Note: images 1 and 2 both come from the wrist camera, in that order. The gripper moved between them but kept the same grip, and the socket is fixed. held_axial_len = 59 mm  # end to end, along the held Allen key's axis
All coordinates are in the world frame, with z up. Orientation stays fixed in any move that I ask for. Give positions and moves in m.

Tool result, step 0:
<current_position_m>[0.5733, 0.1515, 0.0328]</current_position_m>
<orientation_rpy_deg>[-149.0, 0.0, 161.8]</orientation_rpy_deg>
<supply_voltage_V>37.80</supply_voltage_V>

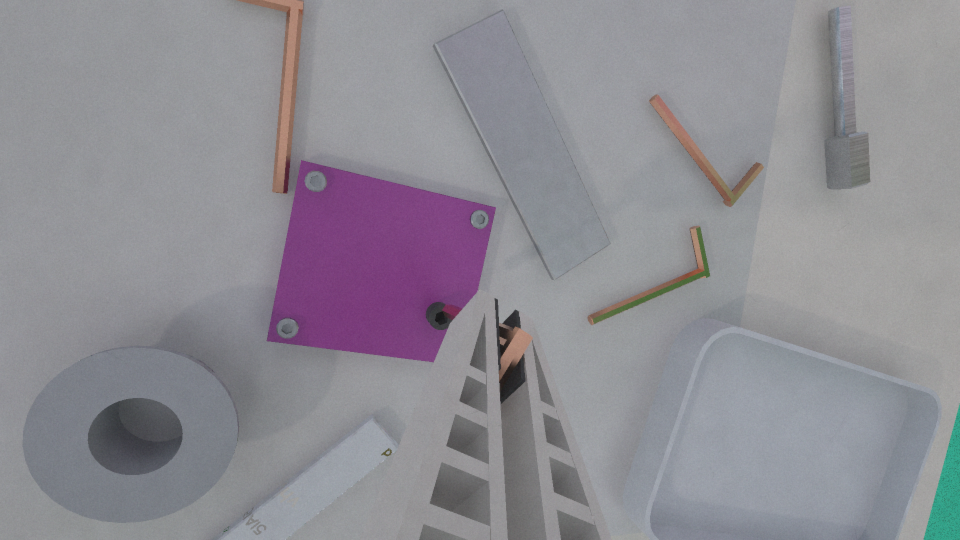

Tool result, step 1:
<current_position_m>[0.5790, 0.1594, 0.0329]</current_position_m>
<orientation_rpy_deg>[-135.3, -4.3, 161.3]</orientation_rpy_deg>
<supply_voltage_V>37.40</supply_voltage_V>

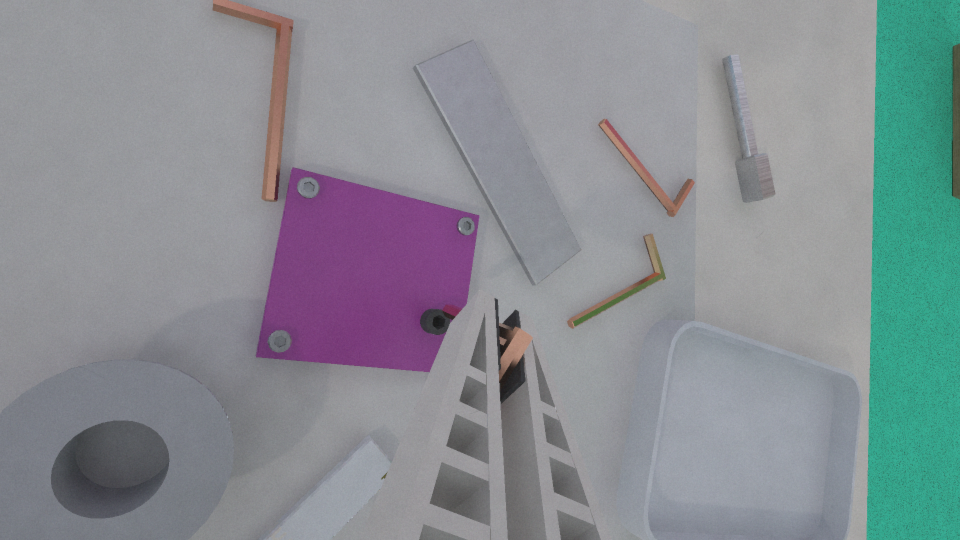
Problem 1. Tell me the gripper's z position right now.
0.0329
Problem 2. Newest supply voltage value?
37.40 V
